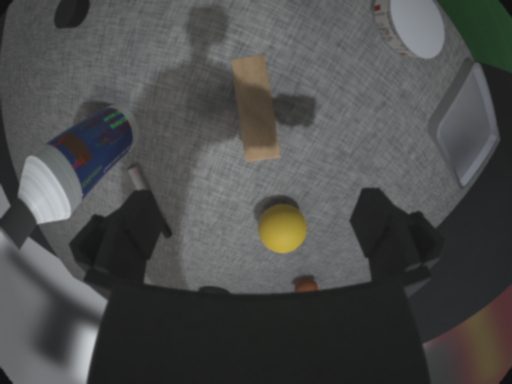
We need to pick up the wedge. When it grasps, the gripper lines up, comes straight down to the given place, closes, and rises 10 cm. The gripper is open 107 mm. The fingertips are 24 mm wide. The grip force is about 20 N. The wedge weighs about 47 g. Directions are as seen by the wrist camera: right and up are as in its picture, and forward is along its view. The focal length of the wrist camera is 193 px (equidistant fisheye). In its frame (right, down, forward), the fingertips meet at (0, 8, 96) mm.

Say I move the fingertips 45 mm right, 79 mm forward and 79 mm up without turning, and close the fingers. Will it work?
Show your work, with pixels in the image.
Open fingertips: (248, 118) and (351, 123)
Their height above the table: 25 mm
Way in: a finger hits the wedge at (247, 133).
Answer: No

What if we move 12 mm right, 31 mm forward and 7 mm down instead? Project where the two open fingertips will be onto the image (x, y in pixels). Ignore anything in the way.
(195, 214) and (348, 212)

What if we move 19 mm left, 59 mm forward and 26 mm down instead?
(173, 230) and (298, 231)

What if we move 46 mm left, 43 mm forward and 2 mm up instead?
(136, 199) and (266, 199)

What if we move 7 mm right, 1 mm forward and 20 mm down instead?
(172, 243) and (362, 239)
